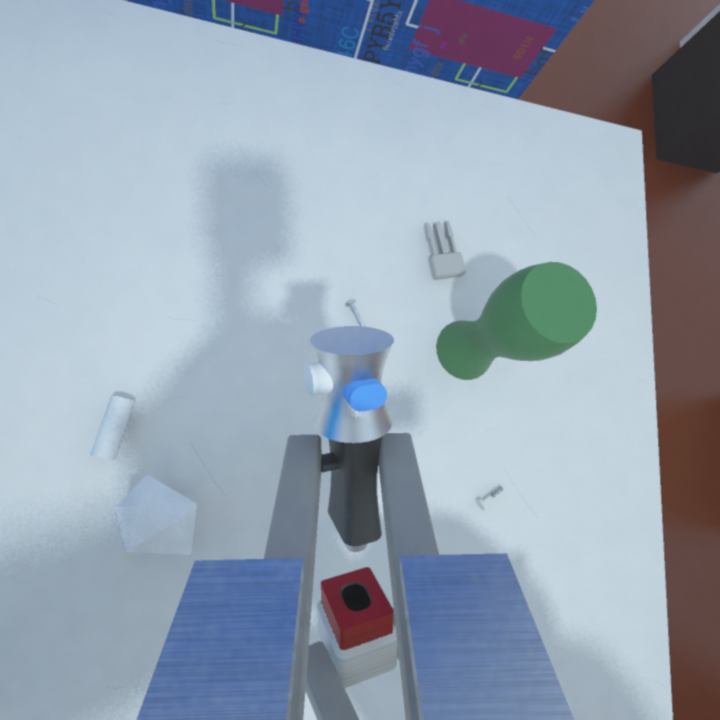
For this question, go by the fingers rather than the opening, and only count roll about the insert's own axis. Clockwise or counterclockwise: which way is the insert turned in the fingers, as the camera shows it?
counterclockwise
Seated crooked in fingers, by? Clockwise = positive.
-20°
